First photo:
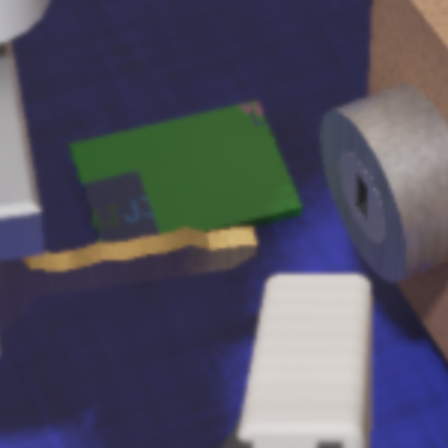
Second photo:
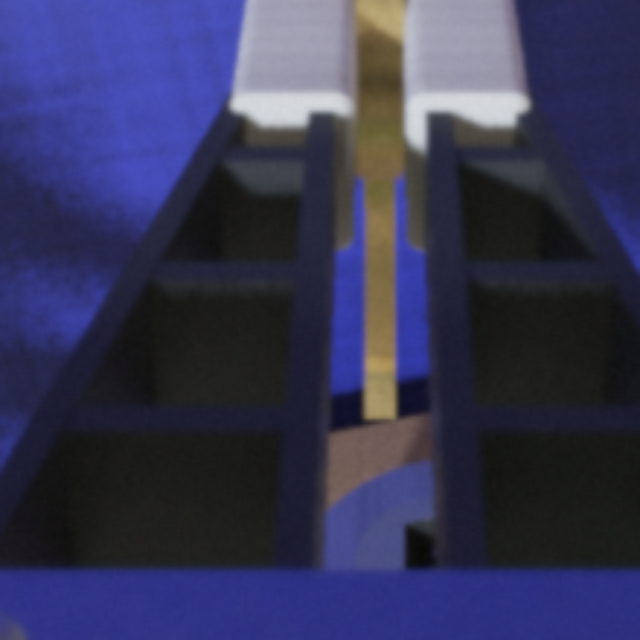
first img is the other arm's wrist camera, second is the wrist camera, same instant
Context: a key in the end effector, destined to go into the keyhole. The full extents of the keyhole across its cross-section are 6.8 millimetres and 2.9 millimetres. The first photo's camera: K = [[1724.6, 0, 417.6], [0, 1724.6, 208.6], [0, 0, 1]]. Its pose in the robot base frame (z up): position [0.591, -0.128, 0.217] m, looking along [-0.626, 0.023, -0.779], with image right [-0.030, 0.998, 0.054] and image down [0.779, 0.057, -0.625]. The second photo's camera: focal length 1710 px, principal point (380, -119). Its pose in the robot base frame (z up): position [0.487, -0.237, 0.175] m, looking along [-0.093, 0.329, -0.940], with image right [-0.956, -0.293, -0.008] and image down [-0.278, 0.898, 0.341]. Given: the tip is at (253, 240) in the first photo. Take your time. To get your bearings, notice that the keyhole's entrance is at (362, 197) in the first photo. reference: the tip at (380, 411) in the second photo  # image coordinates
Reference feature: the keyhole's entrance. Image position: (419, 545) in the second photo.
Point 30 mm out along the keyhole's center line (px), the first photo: (145, 283)
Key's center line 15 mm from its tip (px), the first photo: (133, 257)
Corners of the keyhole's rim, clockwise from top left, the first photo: (357, 172), (368, 188), (366, 221), (356, 205)
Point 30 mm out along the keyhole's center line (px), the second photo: (339, 276)
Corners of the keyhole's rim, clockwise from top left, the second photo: (404, 523), (434, 517), (436, 568), (404, 574)
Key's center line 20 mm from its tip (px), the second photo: (380, 227)
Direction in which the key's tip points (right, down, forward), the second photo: [0.00, 0.92, 0.40]
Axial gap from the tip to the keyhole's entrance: 15.3 mm
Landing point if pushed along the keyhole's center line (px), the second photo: (419, 544)
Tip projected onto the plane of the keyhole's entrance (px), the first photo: (362, 197)
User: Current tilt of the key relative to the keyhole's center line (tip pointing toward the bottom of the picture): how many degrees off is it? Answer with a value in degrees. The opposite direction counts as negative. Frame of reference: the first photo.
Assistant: 14
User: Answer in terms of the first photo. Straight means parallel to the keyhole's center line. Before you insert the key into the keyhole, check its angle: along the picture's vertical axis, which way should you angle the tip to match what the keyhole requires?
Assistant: Up
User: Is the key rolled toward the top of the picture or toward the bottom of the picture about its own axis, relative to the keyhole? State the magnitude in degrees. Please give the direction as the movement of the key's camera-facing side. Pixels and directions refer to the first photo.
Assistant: 0°
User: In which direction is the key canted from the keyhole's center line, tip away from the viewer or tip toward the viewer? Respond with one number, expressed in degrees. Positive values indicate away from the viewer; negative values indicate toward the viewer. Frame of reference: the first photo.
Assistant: -5
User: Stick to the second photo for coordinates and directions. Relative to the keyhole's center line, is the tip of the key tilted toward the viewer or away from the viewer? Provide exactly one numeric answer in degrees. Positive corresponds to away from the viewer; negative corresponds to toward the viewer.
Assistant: 6
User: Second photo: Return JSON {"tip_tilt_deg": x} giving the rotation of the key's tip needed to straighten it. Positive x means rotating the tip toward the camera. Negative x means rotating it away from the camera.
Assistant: {"tip_tilt_deg": 6}
